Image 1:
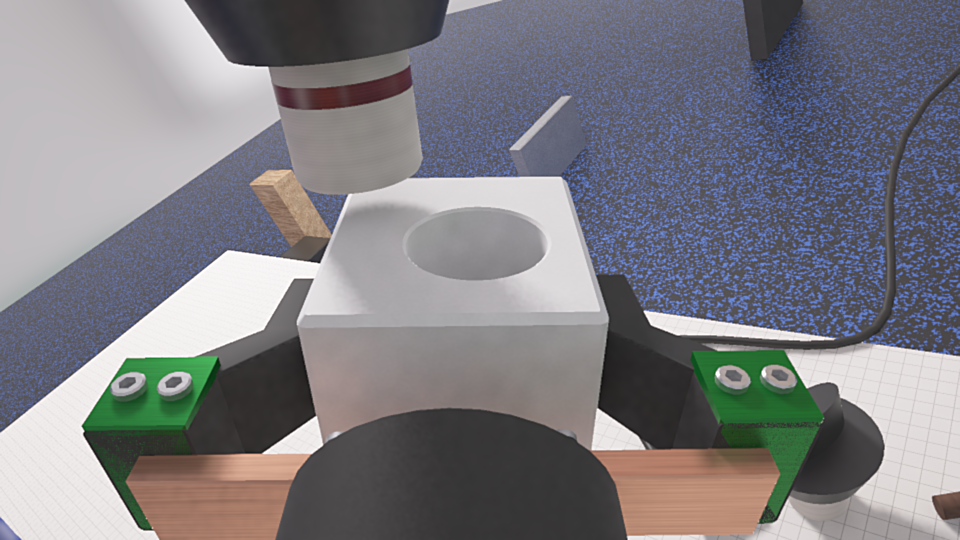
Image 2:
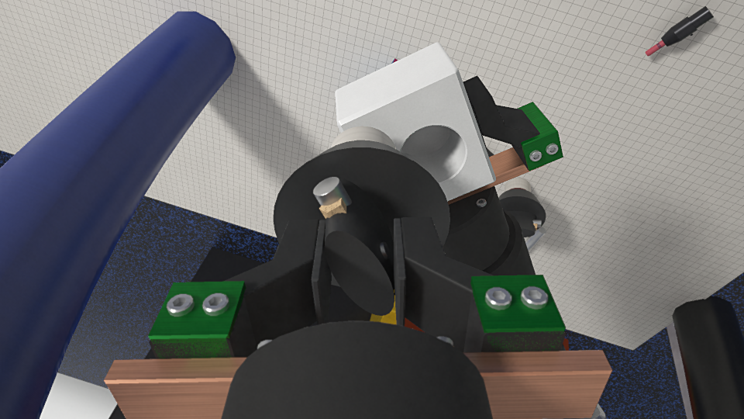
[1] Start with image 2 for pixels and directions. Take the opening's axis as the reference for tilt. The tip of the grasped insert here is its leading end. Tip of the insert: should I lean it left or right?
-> Left.
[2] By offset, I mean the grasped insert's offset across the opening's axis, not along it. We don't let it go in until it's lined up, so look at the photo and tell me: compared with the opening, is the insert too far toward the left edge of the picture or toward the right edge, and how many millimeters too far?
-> Toward the left edge, 28.3 mm
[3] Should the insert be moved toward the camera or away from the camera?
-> away from the camera
